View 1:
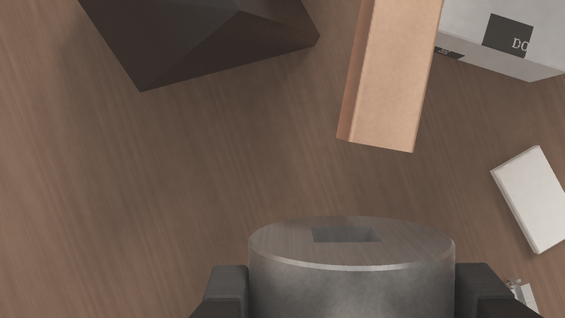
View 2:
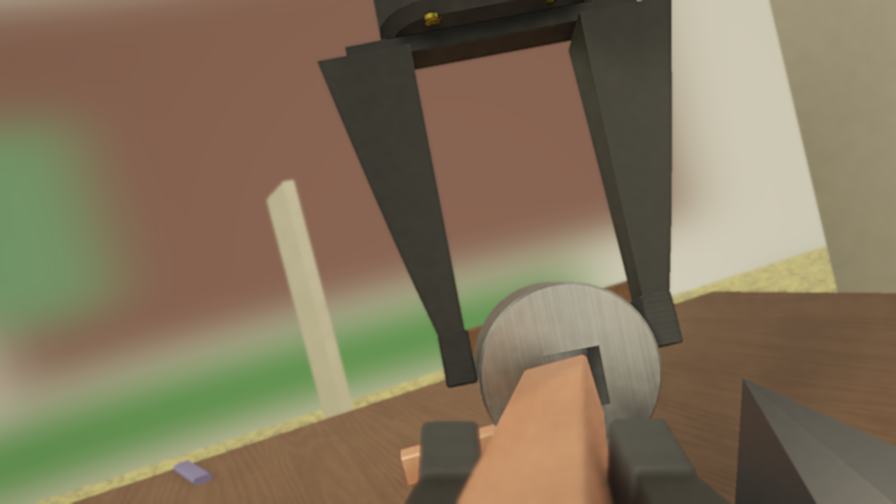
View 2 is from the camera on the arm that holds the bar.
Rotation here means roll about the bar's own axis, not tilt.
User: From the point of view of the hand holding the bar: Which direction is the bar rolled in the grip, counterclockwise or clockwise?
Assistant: Counterclockwise

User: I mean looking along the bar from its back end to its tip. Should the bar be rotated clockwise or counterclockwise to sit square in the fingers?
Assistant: Clockwise

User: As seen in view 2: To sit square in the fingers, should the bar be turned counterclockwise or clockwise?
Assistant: Clockwise
